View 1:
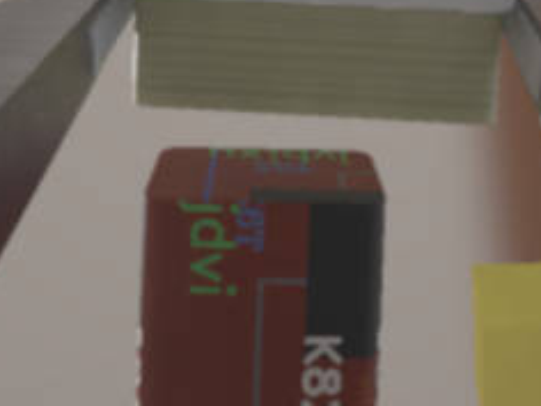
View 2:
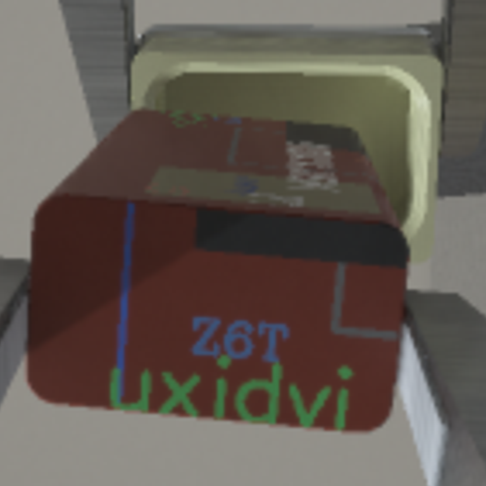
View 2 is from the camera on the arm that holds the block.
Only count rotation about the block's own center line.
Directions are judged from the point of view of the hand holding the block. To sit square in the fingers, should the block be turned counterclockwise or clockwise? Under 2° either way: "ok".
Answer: ok

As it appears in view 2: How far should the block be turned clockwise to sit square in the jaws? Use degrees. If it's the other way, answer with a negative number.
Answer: 0
